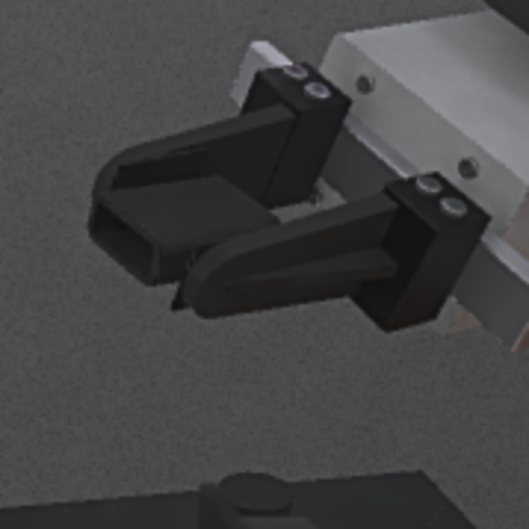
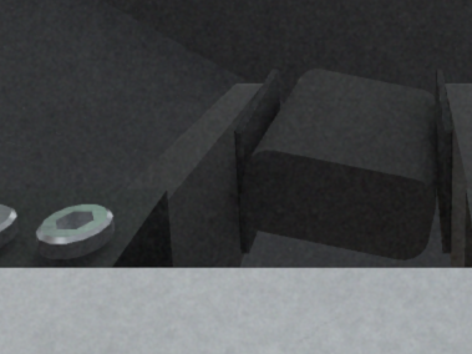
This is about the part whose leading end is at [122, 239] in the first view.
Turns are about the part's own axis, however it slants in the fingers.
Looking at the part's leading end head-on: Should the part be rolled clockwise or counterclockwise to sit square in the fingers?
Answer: clockwise
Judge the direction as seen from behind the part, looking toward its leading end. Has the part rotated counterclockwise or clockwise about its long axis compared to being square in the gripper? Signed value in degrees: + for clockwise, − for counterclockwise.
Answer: 10.7
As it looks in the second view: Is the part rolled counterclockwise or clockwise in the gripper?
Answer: clockwise
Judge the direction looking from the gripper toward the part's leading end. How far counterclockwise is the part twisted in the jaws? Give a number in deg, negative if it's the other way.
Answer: -10.7
